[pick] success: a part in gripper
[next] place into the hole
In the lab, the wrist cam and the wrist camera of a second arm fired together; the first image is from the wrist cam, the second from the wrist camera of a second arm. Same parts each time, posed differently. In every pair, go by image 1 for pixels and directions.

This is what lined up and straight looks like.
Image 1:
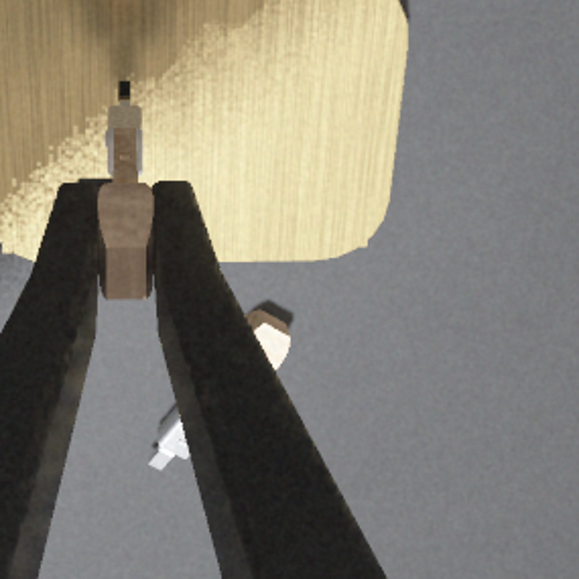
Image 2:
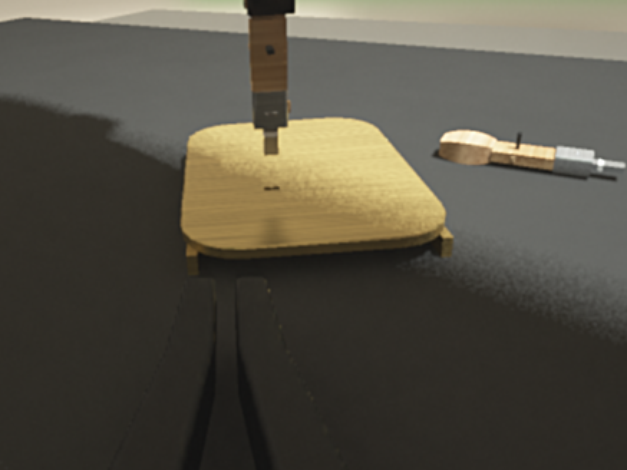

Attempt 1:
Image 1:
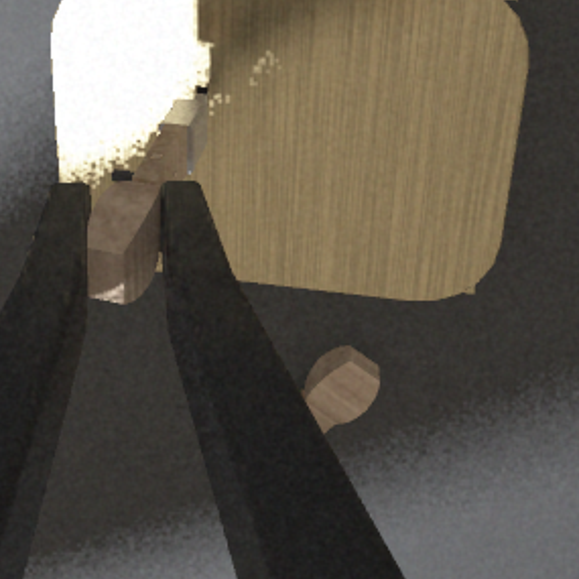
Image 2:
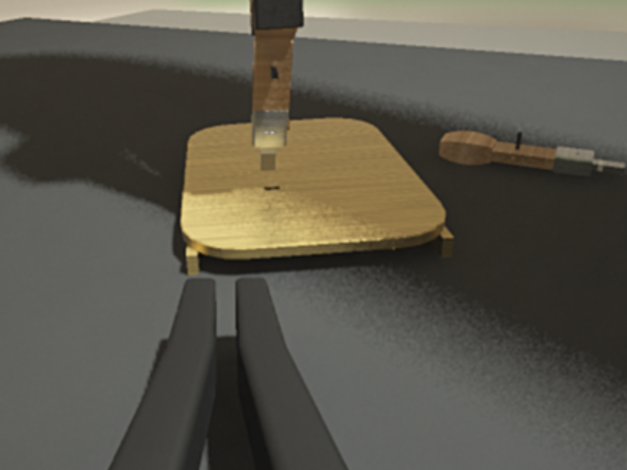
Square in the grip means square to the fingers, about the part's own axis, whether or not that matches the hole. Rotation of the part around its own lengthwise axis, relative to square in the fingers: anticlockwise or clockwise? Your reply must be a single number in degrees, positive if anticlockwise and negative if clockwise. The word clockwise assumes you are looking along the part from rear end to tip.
+1.1
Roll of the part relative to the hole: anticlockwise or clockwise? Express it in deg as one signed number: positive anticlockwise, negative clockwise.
-1.0
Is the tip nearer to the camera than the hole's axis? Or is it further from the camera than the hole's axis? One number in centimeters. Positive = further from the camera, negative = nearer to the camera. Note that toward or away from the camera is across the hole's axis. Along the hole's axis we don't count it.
-0.2
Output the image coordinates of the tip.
(202, 102)

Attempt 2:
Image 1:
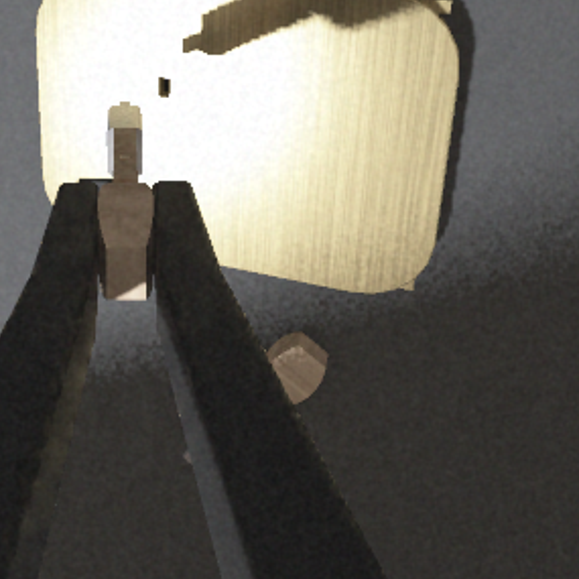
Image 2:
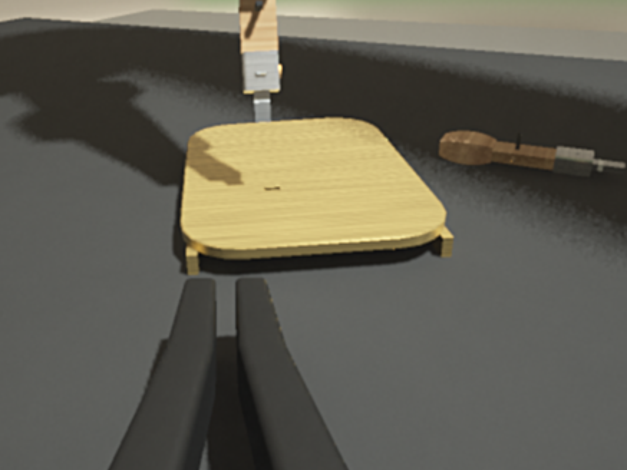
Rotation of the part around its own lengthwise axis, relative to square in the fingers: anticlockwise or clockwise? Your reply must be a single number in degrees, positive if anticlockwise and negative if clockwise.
0.0
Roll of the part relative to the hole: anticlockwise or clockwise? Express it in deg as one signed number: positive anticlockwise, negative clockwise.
0.0
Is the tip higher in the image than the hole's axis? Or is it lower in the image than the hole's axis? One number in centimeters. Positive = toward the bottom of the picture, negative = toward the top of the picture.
-0.2
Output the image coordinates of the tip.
(124, 110)

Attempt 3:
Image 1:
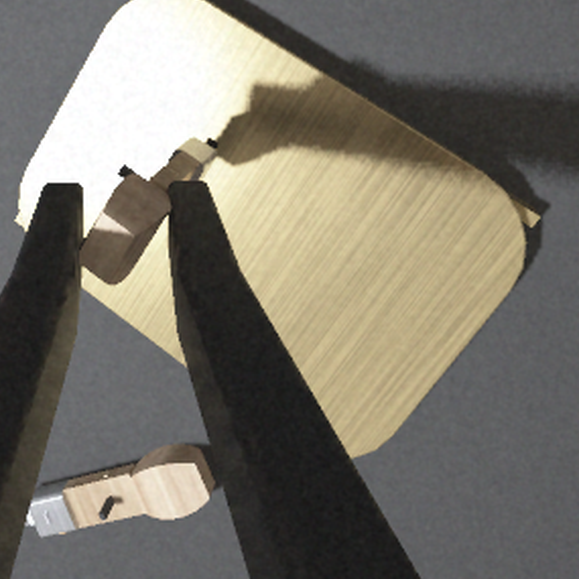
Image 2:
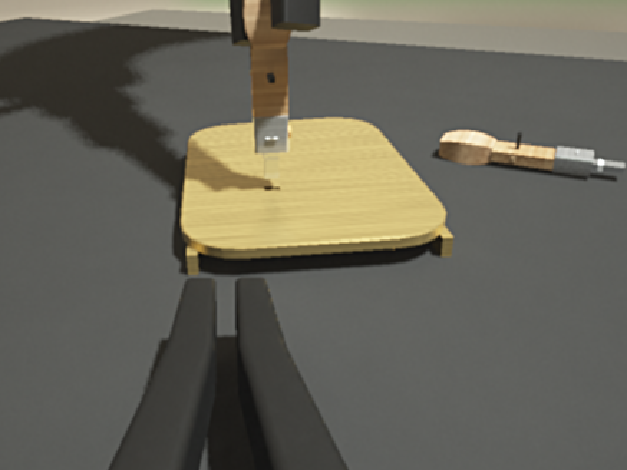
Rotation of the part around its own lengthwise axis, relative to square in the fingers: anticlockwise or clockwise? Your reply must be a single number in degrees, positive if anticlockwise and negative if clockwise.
-31.2
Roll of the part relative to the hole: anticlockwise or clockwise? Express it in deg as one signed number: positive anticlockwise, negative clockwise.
0.0
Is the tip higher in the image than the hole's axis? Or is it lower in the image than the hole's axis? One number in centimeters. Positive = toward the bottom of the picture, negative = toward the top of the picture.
0.0
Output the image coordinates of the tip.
(203, 153)
